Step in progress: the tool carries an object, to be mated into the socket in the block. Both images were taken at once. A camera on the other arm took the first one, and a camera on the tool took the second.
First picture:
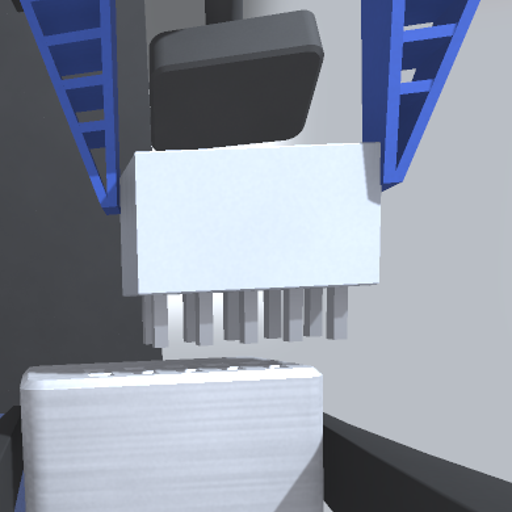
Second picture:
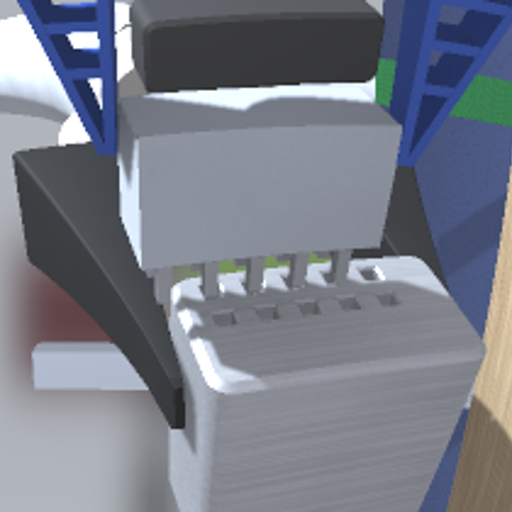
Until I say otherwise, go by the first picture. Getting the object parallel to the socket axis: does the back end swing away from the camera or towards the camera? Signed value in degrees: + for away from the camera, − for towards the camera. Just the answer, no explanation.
2
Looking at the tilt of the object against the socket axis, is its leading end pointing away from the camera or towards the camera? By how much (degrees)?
away, 2 deg
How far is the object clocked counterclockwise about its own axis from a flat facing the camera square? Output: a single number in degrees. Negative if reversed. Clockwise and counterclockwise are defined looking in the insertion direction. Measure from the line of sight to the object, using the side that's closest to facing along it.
22
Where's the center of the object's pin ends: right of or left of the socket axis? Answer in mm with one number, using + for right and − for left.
10.6
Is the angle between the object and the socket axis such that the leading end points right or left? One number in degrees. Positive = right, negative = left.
-1
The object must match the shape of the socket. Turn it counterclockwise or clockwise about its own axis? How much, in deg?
counterclockwise, 1 deg
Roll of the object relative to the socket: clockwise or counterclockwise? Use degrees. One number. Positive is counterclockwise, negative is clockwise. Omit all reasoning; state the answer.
-1
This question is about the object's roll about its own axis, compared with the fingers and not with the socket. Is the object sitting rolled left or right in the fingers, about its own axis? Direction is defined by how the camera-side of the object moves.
right
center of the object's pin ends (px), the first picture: (239, 341)
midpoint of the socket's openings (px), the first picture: (181, 368)
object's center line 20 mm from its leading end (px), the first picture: (239, 233)
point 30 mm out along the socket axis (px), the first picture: (177, 209)
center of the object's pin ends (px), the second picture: (246, 274)
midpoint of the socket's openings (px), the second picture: (302, 293)
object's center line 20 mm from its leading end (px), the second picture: (254, 177)
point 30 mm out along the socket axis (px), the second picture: (324, 152)
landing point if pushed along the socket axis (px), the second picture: (244, 295)
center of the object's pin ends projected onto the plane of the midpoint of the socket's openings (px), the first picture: (240, 366)
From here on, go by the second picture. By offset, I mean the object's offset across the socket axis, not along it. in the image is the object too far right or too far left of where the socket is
too far left
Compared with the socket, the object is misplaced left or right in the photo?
Left
